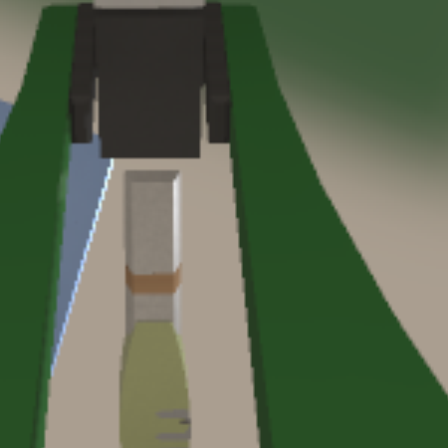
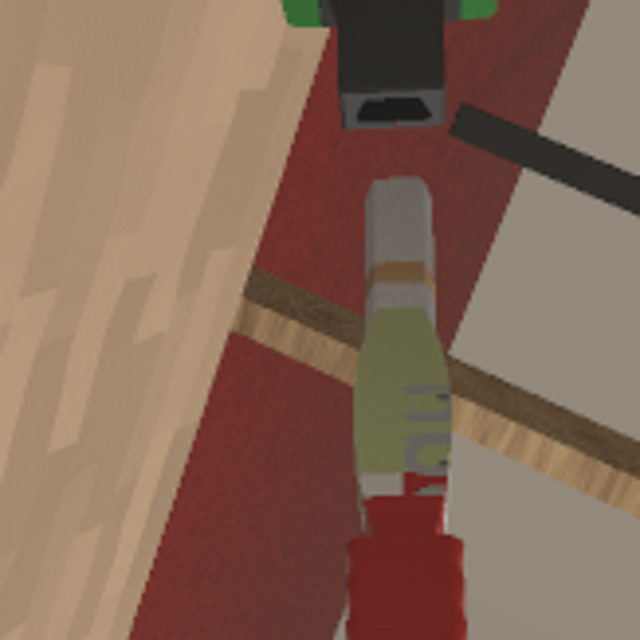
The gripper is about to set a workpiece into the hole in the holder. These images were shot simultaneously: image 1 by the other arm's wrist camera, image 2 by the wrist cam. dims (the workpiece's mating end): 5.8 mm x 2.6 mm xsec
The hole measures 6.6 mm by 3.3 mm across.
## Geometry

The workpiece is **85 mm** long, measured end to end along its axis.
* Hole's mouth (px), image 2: (393, 110)

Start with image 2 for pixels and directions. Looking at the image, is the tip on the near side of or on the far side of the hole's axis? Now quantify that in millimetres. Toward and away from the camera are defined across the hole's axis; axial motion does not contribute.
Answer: Far side, 1.7 mm
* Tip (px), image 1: (152, 176)
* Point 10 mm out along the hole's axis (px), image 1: (150, 210)

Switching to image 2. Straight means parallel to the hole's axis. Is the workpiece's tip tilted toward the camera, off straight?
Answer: No.

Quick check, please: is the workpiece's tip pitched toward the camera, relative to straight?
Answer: No
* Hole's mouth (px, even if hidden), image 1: (150, 137)
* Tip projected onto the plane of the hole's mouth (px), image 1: (152, 125)
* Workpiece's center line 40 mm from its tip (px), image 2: (405, 561)
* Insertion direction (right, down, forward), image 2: [-0.01, -0.95, 0.31]
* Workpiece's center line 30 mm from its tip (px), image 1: (154, 423)
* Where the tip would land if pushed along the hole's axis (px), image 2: (396, 121)

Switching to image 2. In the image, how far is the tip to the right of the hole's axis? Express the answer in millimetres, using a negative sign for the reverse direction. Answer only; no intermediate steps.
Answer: +0.3
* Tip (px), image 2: (398, 189)
